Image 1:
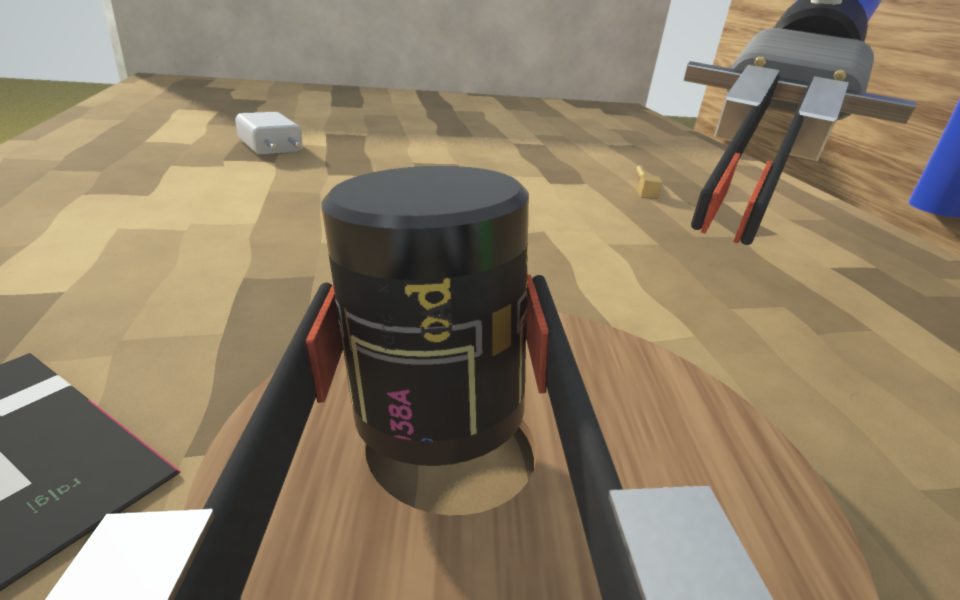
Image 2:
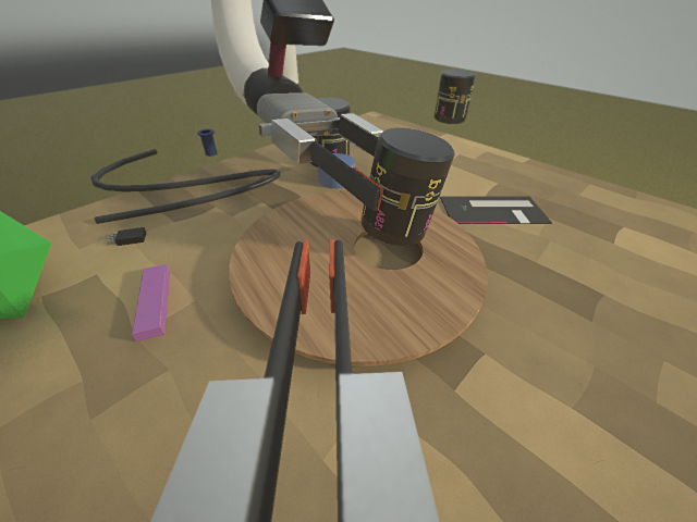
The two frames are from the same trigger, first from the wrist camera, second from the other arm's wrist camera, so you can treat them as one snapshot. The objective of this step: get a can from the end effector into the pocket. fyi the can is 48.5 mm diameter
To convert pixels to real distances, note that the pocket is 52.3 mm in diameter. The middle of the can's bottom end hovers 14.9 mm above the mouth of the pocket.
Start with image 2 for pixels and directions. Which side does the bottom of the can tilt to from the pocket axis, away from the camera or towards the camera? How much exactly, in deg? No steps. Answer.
towards, 1 degree
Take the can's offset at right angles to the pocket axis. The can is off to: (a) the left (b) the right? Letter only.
b
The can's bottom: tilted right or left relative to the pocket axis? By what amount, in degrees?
left, 8 degrees
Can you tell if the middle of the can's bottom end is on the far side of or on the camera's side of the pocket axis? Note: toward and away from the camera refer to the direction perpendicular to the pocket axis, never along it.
far side
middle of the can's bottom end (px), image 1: (440, 410)
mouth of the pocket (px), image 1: (451, 442)
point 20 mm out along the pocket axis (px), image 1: (456, 392)
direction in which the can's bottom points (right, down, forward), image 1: [0.02, 0.90, 0.44]
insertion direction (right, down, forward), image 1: [-0.10, 0.86, 0.51]
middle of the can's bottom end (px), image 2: (392, 227)
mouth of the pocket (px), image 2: (388, 246)
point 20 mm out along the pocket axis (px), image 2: (390, 225)
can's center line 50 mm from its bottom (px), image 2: (410, 164)
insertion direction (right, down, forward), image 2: [-0.01, 0.77, 0.64]
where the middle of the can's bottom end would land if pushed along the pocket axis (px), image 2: (390, 243)
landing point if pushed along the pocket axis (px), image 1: (437, 447)
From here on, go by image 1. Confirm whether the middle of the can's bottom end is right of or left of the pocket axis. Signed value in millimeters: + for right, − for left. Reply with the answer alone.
-4.2
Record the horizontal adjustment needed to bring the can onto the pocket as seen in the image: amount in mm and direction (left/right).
4.2 mm right
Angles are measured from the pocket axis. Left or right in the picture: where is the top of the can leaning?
Left
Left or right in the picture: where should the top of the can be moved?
Right
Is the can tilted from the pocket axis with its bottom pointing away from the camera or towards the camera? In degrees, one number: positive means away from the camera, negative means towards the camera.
-4
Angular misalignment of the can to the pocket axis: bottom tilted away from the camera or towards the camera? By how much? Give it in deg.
towards, 4 degrees
